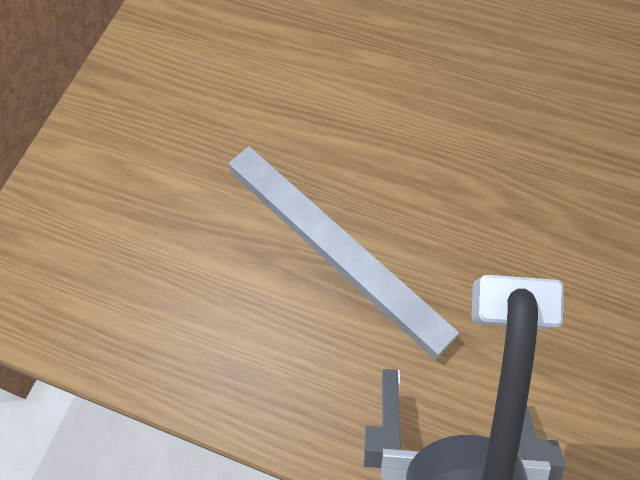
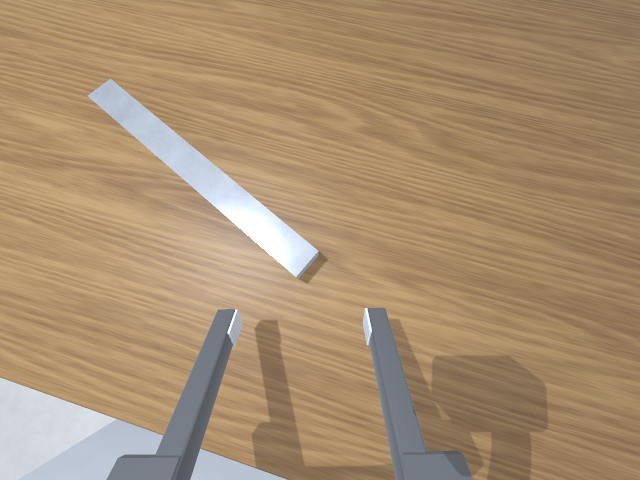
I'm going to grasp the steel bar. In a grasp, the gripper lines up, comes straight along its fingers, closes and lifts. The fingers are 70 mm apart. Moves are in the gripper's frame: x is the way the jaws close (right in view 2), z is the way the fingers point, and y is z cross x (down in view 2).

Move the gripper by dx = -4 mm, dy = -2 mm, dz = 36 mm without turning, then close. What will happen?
It slips out of the fingers as they lift.
